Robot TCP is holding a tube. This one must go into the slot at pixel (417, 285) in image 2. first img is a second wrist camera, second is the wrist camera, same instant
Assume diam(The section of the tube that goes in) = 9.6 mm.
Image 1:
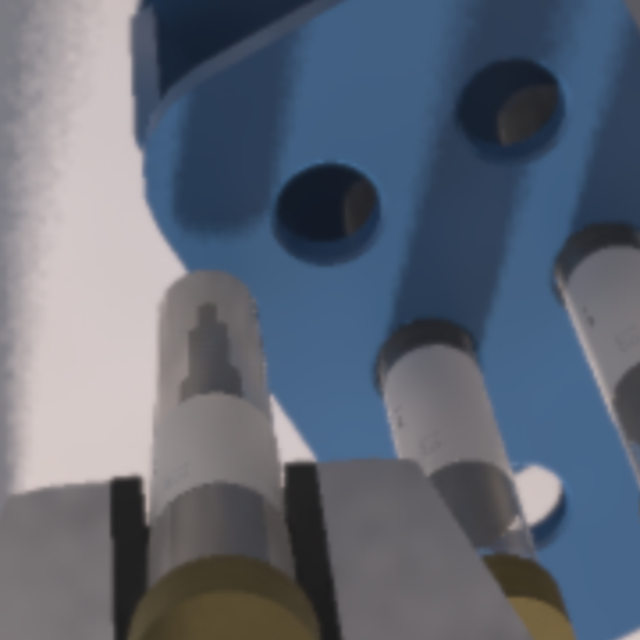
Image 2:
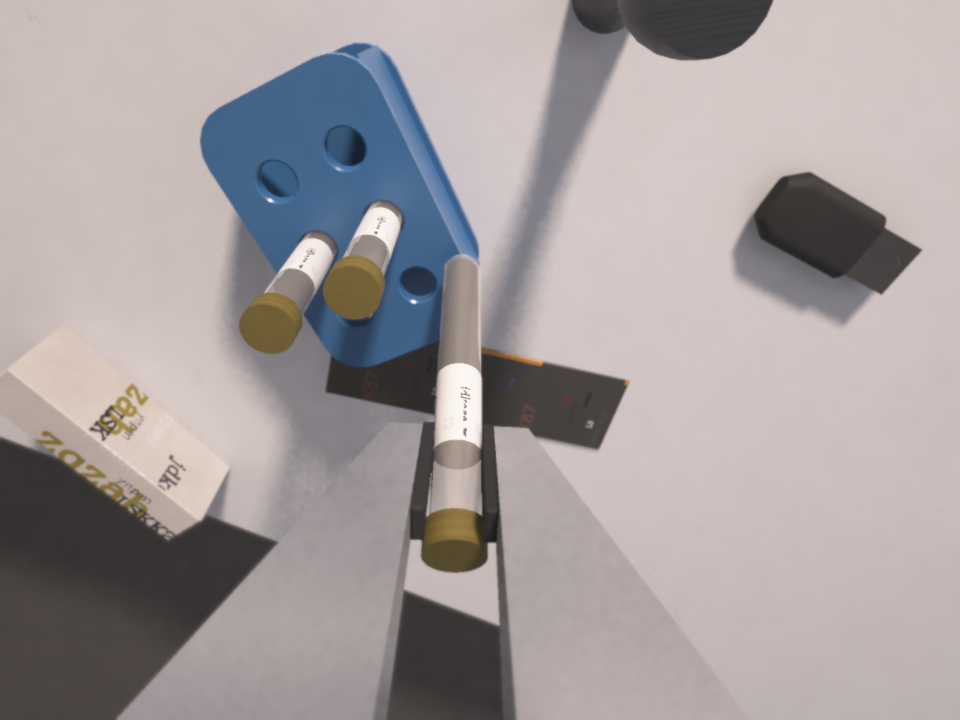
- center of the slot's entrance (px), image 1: (328, 213)
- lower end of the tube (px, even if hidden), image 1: (208, 316)
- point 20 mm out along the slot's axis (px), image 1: (350, 314)
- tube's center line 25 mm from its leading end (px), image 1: (211, 393)
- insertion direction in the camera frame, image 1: [-0.10, -0.43, 0.90]
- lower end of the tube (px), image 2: (462, 267)
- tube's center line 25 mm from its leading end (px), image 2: (460, 330)
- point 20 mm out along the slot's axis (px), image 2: (410, 317)
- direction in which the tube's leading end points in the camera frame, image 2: [0.00, -0.70, 0.71]
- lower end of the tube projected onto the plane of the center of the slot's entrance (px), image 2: (462, 261)
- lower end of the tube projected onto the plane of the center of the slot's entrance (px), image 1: (205, 294)

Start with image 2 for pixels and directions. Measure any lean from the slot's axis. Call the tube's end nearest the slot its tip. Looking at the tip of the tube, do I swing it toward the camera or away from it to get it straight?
Away

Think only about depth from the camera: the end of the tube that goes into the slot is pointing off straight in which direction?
Toward the camera

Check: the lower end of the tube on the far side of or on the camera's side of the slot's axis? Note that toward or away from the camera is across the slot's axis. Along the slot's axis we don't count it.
camera's side

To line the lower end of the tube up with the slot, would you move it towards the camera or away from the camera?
away

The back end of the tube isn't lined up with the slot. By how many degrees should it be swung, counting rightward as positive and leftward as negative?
-3°

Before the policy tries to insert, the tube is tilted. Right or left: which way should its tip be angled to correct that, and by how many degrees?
Right, 3 degrees
